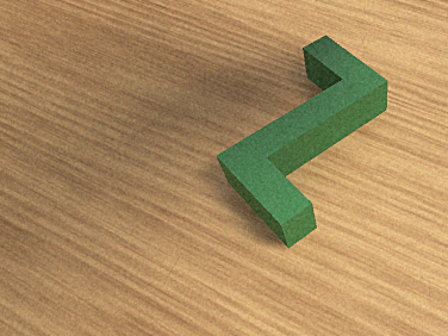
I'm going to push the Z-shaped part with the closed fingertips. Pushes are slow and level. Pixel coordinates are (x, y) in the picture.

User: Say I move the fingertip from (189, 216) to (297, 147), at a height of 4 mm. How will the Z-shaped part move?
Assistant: It slides along with almost no turn.
